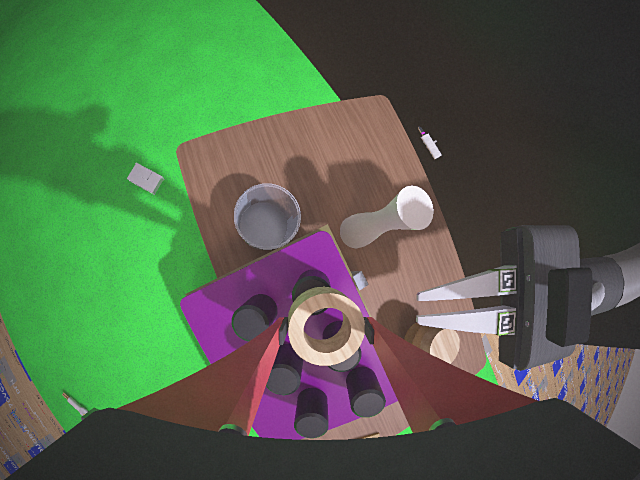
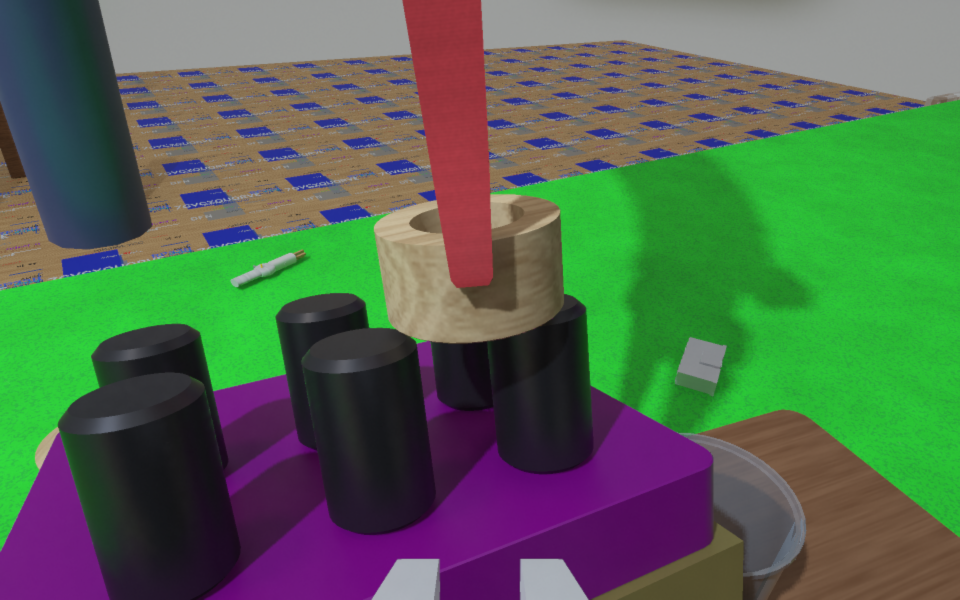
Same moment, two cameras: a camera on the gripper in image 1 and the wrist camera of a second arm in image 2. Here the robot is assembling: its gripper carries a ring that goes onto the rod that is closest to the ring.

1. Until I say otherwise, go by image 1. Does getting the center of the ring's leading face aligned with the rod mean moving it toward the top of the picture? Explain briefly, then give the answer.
Leading end at [322, 320], rod at [311, 296]
Gap along the axis ≈ 2.7 mm
Pushed straight on, it lands at [322, 318]
Its miss has a component of 22.2 px toward the bottom of the picture
Scale that way ≈ 1.59 px/mm
Offset = 22.2 / 1.59 = 14.0 mm
Answer: yes
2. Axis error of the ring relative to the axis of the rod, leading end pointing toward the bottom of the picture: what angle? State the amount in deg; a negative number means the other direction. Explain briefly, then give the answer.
Leading end at [322, 320]
20 mm back along its center line: [327, 330]
If it were straight, that would be at [322, 330]
The difference has a component of 0.1 px toward the top of the picture
At about 1.76 px/mm, that's 0.1 / 1.76 = 0.1 mm
Its tail end leans asin(0.1 / 20) = 0° that way
Answer: 0
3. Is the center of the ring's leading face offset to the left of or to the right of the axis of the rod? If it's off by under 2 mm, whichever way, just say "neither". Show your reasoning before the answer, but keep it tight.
Leading end at [322, 320], rod at [311, 296]
Gap along the axis ≈ 2.7 mm
Pushed straight on, it lands at [322, 318]
Its miss has a component of 10.1 px right
Scale that way ≈ 1.66 px/mm
Offset = 10.1 / 1.66 = 6.1 mm
Answer: right
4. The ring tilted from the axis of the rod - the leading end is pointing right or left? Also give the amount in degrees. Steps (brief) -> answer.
Leading end at [322, 320]
20 mm back along its center line: [327, 330]
If it were straight, that would be at [322, 330]
The difference has a component of 4.8 px right
At about 1.89 px/mm, that's 4.8 / 1.89 = 2.5 mm
Its tail end leans asin(2.5 / 20) = 7° that way, so its leading end points left
Answer: 7° left
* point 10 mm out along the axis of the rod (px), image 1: [311, 300]
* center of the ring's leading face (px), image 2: [475, 304]
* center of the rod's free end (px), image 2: [534, 303]
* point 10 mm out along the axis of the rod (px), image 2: [531, 263]
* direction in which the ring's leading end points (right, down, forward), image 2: [0.09, 0.92, 0.38]
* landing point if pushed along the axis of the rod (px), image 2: [476, 315]
